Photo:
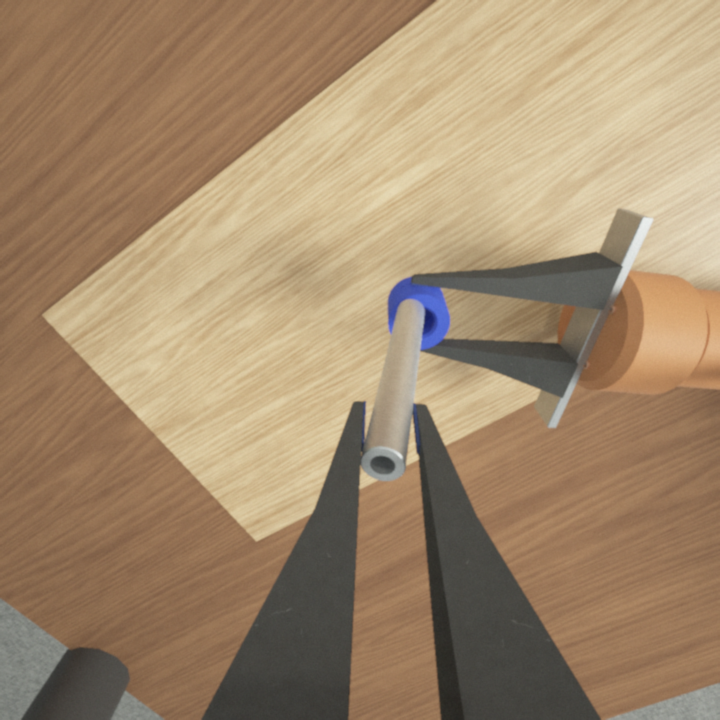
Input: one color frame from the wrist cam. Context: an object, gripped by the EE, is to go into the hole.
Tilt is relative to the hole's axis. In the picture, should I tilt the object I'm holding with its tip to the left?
Yes
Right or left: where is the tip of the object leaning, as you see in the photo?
right
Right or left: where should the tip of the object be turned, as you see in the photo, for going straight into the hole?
left
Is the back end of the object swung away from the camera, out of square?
No
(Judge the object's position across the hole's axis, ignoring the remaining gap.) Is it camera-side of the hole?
Yes.
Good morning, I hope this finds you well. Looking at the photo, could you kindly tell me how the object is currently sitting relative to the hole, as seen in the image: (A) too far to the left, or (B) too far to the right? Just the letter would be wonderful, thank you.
A
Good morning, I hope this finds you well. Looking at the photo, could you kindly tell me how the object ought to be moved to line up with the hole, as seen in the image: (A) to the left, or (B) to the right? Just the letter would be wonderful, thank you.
B
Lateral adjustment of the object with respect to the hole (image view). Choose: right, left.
Right
